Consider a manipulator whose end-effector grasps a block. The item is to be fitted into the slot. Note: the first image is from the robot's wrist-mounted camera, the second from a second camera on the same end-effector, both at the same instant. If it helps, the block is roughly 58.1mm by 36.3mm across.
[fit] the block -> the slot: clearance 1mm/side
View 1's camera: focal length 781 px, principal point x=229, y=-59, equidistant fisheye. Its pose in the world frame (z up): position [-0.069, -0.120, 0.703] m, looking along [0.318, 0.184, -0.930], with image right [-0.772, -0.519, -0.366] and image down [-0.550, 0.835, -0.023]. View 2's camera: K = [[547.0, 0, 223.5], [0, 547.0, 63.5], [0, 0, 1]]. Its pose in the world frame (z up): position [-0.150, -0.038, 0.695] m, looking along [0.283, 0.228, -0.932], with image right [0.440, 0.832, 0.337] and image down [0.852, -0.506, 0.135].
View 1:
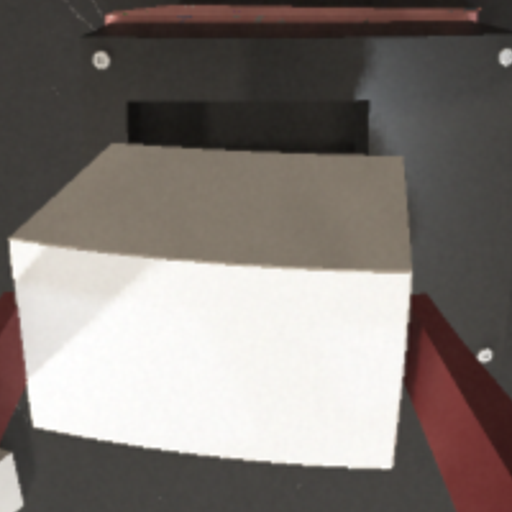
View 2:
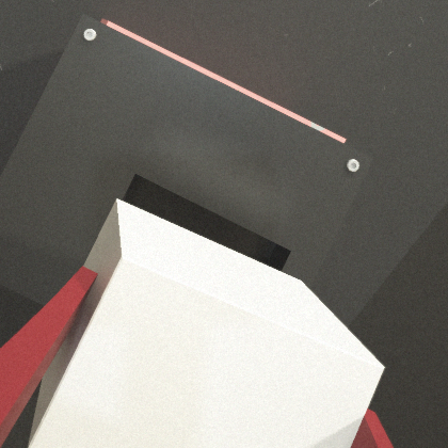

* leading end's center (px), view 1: x=253, y=234
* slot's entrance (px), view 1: x=248, y=176
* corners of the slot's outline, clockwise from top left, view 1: x=126, y=100, x=369, y=100, x=365, y=244, x=130, y=244
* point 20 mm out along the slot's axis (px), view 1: x=249, y=199
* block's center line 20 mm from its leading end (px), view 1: x=236, y=279
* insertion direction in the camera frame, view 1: [0.01, 0.02, 1.00]
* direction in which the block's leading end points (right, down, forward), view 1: [0.18, -0.06, 0.98]
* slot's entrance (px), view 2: x=188, y=262
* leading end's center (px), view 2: x=182, y=302
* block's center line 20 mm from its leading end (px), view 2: x=194, y=335
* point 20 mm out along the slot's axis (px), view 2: x=185, y=284
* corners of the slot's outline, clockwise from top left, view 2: x=135, y=173, x=291, y=250, x=242, y=351, x=85, y=274
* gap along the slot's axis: 38.0 mm
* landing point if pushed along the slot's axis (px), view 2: x=189, y=256
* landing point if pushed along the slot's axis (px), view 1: x=251, y=182
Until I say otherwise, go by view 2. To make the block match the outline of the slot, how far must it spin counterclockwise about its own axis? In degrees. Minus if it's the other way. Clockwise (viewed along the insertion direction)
0
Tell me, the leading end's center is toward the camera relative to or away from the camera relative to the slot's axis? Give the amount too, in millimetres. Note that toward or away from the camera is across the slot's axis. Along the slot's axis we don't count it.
toward, 1.9 mm
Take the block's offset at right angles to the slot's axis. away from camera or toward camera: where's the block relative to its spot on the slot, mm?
toward camera, 1.9 mm
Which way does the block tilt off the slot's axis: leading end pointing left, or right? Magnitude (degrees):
left, 11 deg
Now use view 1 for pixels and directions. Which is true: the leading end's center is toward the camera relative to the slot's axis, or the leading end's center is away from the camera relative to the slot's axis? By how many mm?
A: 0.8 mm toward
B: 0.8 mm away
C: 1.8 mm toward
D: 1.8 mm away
D
